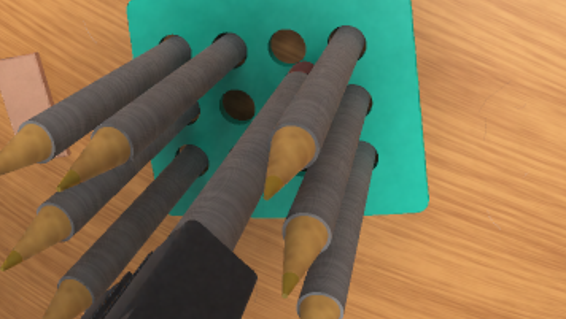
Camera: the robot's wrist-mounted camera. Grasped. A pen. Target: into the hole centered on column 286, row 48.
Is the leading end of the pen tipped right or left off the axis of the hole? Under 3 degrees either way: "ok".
ok

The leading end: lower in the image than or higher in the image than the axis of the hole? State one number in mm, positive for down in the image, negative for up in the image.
7

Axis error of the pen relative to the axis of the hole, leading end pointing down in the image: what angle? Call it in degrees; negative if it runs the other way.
1.0
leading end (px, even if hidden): (305, 75)
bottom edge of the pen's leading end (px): (305, 87)
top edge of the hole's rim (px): (286, 29)
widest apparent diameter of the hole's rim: 39 px
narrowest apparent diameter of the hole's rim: 37 px
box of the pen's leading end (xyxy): [293, 63, 317, 87]
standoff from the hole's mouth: 4 mm
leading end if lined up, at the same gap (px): (284, 51)
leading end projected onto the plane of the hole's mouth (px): (307, 72)
